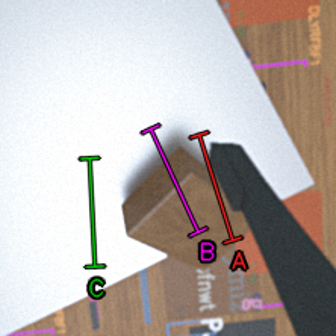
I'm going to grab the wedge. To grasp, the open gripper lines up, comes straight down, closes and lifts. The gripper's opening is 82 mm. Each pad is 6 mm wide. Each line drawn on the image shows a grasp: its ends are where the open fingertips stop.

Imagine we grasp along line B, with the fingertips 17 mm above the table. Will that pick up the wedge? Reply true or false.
false
